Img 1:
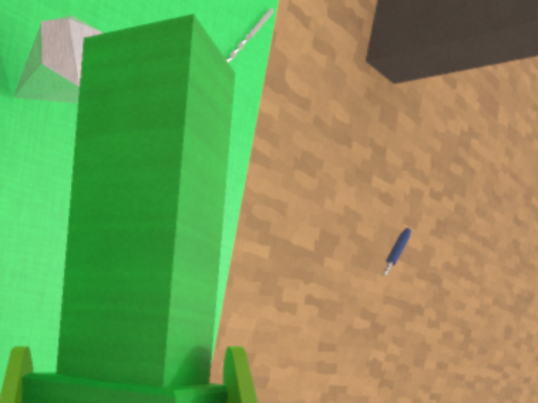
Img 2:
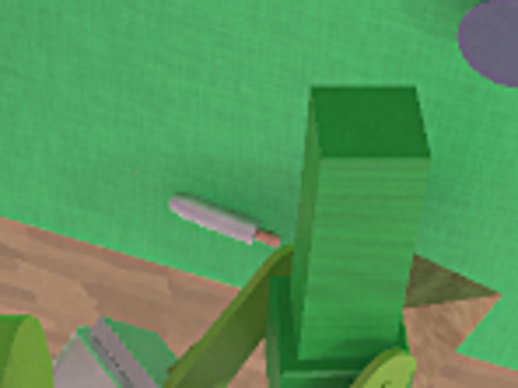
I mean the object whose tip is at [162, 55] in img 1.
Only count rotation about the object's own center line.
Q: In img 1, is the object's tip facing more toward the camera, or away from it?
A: away
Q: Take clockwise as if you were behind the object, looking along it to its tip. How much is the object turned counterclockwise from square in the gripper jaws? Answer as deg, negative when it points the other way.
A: +29
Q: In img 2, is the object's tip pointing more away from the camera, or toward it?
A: toward
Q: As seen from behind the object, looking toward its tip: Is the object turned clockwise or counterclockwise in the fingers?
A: counterclockwise
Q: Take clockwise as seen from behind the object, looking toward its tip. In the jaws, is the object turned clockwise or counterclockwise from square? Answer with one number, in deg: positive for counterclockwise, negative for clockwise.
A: +29
